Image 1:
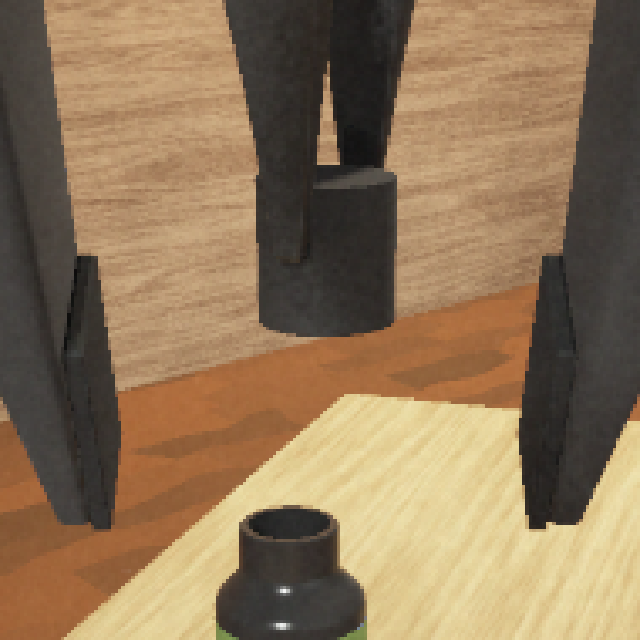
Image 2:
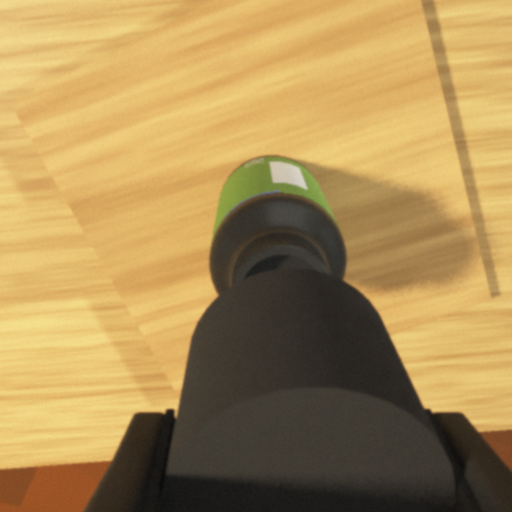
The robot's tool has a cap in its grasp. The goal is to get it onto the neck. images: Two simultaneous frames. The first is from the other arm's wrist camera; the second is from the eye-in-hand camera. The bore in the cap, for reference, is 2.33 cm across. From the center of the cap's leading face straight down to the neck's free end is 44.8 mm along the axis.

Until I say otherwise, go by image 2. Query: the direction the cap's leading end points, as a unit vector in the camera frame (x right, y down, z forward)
[0.00, -0.49, 0.87]
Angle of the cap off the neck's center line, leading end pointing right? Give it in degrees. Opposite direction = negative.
0
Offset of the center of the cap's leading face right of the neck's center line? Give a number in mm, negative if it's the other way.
0
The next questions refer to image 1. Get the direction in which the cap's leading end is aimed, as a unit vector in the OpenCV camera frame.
[0.01, 0.92, 0.39]
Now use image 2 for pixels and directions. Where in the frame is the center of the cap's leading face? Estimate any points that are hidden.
(288, 362)
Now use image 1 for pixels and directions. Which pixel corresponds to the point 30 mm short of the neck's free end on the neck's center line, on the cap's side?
(286, 388)
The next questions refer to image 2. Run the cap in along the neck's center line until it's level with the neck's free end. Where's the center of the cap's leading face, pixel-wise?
(275, 254)
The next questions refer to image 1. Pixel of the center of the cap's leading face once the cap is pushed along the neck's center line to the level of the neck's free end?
(329, 526)
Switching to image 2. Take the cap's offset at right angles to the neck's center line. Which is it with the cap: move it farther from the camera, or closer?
Move it farther from the camera, 9 mm.
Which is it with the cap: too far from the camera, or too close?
Too close to the camera, 9 mm.
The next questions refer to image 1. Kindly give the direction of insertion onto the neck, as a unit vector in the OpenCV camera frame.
[0.01, 0.92, 0.39]
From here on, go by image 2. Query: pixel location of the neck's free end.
(281, 294)
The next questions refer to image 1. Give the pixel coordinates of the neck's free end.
(288, 523)
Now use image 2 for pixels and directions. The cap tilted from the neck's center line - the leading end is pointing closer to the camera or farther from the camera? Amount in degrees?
0°
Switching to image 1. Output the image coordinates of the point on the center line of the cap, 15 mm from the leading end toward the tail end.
(326, 245)
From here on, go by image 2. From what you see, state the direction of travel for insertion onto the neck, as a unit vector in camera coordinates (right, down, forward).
[0.00, -0.49, 0.87]
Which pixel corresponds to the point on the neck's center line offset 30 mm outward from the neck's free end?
(291, 364)
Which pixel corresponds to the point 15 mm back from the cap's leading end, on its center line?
(296, 427)
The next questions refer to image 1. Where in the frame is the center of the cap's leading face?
(327, 319)
